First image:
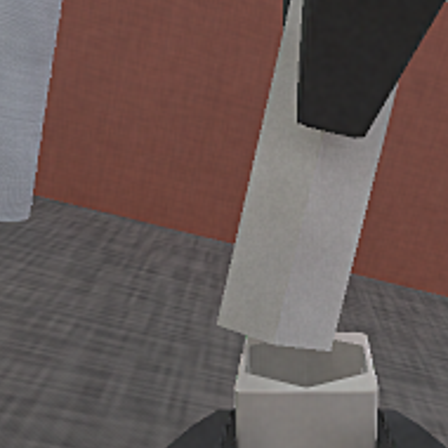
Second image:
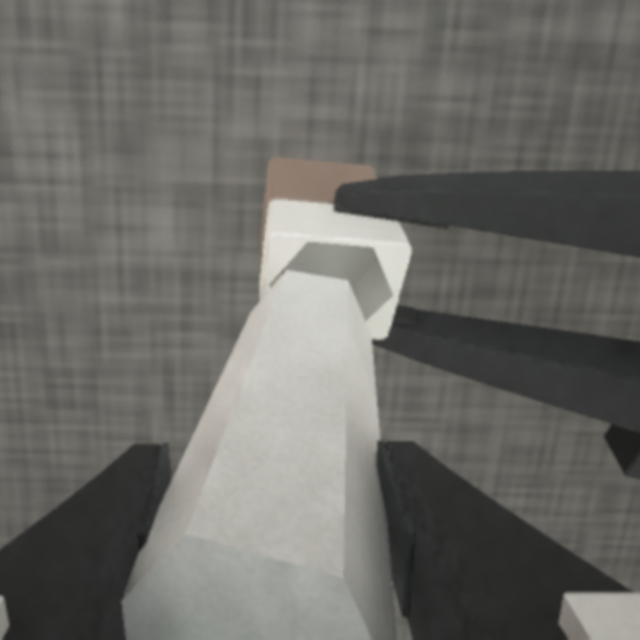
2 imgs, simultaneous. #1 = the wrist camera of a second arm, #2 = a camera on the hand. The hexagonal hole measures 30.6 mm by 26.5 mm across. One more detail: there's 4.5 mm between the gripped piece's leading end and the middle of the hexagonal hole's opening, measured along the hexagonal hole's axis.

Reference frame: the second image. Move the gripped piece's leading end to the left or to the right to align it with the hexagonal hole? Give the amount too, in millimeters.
6.4 mm right
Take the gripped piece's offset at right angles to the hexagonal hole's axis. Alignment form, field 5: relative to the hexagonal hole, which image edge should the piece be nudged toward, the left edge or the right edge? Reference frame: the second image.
Right edge
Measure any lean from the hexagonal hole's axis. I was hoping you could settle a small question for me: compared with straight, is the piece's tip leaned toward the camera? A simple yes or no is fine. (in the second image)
No
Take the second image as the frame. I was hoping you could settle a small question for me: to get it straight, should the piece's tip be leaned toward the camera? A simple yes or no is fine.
Yes
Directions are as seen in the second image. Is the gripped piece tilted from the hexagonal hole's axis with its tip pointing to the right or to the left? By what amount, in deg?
6.9° right
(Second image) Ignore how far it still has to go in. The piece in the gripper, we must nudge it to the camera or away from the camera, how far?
To the camera, 5.9 mm.
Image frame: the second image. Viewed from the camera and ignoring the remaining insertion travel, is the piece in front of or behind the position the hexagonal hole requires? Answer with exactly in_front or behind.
behind
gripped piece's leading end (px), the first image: (274, 332)
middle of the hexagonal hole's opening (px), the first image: (306, 358)
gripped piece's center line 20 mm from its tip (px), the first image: (294, 246)
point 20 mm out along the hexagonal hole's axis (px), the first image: (306, 272)
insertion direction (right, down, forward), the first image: [0.00, 0.95, 0.32]
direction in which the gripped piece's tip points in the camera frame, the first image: [-0.24, 0.96, 0.13]
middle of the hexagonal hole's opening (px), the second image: (331, 290)
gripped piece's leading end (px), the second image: (309, 323)
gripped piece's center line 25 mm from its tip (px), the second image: (298, 383)
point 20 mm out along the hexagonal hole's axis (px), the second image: (342, 349)
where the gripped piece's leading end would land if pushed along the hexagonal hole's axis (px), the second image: (308, 311)
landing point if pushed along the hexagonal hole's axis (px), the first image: (274, 350)
